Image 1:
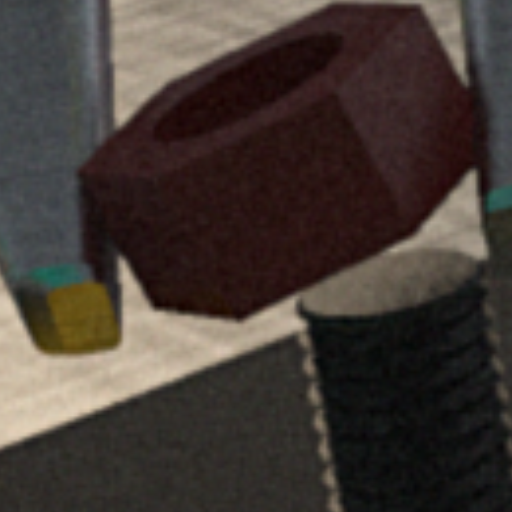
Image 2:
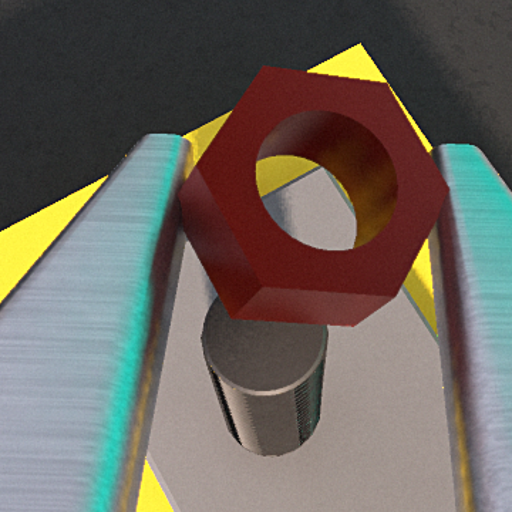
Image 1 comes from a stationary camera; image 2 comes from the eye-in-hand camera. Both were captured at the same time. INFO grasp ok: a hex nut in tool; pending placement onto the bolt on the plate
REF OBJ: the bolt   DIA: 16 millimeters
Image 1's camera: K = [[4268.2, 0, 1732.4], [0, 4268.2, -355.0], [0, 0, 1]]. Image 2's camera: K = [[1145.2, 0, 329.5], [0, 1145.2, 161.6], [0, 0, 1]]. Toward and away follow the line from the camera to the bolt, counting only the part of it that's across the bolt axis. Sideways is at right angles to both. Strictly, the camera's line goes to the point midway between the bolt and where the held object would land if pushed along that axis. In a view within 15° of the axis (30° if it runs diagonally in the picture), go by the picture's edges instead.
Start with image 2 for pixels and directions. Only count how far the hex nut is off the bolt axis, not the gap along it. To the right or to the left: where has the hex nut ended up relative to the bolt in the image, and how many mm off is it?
To the right, 4.1 mm
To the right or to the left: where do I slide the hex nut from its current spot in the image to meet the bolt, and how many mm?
To the left, 4.1 mm
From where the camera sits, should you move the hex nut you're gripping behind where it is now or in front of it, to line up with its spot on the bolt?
In front
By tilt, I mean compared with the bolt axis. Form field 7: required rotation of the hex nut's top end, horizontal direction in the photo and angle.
Left, 17°
